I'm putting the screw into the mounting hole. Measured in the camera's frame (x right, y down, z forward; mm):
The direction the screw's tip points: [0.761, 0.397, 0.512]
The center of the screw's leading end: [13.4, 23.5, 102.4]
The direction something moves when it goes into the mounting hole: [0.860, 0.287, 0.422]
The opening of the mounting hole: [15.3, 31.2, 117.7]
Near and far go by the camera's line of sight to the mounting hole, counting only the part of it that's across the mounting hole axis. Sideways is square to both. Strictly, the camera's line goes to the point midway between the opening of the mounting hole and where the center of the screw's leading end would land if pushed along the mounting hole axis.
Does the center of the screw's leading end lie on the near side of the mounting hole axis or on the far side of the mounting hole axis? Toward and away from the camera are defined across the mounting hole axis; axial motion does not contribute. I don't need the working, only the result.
near side
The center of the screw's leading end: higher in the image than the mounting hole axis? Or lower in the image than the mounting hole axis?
higher
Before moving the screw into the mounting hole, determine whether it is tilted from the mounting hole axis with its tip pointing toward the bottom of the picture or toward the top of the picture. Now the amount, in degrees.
down, 6°
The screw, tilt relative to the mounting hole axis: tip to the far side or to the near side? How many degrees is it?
far side, 8°
